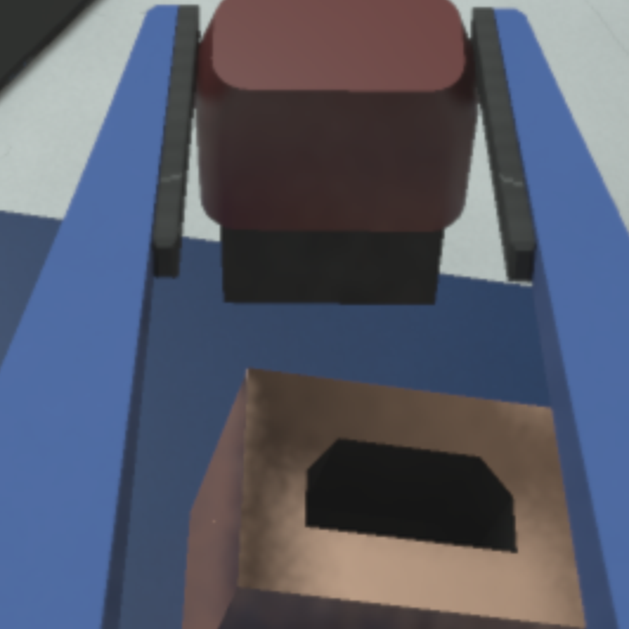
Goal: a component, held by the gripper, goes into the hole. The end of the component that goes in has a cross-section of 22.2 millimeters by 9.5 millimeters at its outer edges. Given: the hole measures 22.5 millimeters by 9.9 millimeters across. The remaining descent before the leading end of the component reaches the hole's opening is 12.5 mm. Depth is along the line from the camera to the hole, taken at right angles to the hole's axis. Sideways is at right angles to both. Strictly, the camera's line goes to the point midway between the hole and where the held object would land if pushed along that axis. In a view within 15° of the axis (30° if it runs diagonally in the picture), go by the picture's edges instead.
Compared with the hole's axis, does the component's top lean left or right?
left

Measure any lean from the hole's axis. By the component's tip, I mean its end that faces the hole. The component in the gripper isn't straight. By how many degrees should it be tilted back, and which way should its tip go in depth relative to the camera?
6°, tip toward the camera

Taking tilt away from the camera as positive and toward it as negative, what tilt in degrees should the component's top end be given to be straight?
+6°

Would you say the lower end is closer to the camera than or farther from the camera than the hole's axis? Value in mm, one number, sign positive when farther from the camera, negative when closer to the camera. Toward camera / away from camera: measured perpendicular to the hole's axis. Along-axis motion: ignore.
11.2

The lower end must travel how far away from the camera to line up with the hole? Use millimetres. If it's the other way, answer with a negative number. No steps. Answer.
-11.2

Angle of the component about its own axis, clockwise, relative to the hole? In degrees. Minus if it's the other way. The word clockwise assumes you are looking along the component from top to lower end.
-1

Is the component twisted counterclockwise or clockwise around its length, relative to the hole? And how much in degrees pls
counterclockwise, 1°

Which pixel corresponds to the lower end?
(328, 264)

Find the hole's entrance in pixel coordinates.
(410, 492)

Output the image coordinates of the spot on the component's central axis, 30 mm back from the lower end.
(335, 99)

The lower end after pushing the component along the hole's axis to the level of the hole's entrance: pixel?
(303, 323)
